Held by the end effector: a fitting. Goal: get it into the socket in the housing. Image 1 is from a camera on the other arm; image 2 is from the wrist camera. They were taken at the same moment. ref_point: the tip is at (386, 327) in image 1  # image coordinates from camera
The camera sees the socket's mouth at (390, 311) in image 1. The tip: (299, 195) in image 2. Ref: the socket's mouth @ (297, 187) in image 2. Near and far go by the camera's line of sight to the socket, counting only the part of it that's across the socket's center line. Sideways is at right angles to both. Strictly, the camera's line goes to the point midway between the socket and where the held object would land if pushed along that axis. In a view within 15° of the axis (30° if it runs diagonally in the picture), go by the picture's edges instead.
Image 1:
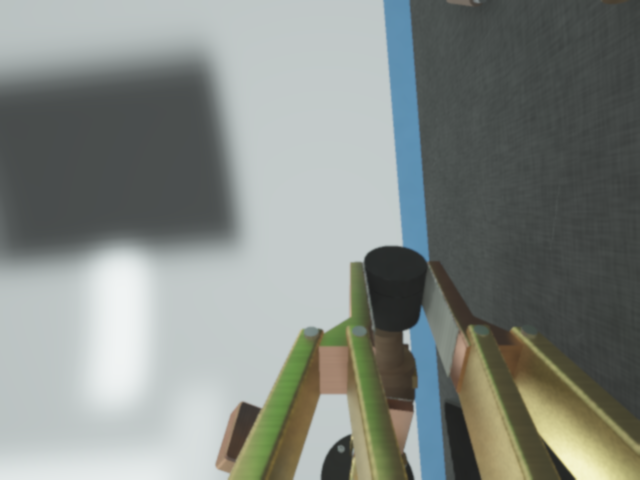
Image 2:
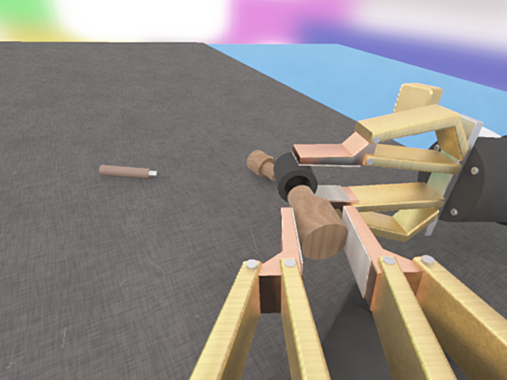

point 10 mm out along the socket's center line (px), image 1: (388, 327)
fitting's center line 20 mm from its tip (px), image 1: (388, 361)
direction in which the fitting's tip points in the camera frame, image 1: [-0.10, -0.93, -0.36]
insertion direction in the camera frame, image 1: [-0.01, -0.86, -0.51]
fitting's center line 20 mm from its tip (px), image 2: (311, 216)
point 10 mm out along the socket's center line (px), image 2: (300, 195)
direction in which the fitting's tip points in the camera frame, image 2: [-0.22, -0.58, 0.78]
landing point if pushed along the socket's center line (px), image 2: (296, 186)
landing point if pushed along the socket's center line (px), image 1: (388, 309)
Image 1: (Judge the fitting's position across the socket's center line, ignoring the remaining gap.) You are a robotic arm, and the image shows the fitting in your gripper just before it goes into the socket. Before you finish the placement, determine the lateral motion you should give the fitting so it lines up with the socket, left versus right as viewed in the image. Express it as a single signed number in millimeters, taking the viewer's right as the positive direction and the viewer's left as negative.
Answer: +1.1 mm
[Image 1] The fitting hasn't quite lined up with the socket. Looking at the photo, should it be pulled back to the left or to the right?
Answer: It should be pulled back to the right.
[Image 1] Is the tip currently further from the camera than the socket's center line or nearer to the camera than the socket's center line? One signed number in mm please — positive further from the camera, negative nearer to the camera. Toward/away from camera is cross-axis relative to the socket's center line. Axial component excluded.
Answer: +1.1
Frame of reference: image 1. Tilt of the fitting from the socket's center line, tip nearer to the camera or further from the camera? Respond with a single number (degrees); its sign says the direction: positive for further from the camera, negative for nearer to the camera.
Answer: +8
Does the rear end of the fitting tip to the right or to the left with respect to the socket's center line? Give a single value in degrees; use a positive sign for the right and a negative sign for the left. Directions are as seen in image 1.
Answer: +7
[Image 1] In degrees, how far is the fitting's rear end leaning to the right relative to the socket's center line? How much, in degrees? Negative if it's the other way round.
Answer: +7
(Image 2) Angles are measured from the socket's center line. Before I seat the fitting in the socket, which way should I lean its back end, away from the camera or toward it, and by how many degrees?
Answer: Toward the camera, by 9 degrees.
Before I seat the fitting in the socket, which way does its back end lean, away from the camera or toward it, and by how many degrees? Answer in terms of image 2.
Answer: Away from the camera, by 9 degrees.
